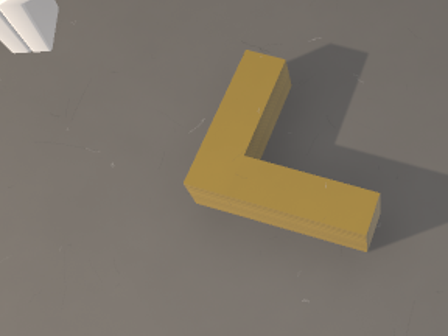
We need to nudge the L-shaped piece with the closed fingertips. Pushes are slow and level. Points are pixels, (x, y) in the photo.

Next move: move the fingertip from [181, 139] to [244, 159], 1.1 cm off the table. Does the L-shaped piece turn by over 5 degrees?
No
